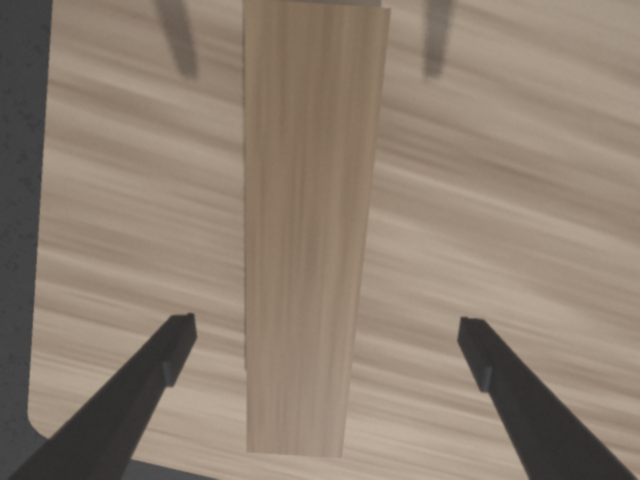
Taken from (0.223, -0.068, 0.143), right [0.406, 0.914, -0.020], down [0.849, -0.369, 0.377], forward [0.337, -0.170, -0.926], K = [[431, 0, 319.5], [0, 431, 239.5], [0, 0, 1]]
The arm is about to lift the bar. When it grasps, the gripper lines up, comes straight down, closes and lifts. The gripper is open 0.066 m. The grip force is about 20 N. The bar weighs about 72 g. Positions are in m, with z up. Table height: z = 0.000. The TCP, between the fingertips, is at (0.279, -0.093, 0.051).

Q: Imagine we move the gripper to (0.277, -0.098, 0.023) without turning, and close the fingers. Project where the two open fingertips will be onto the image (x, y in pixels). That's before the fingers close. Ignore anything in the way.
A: (205, 275) and (417, 277)

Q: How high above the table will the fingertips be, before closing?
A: 0.023 m

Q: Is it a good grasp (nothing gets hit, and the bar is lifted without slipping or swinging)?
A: No.

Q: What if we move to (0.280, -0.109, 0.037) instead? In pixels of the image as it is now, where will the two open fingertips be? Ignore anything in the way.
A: (163, 320) and (391, 323)

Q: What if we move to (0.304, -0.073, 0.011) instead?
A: (313, 298) and (502, 301)
